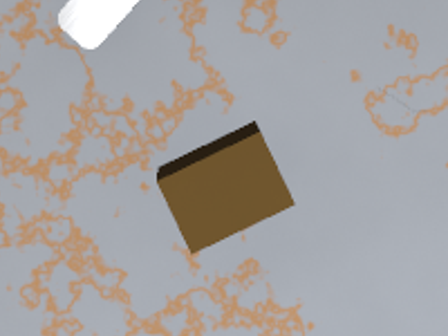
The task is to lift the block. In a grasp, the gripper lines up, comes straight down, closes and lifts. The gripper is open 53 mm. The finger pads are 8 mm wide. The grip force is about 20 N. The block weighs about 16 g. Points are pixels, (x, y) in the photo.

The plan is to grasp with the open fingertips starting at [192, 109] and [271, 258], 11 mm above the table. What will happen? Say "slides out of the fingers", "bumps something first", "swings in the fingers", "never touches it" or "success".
success
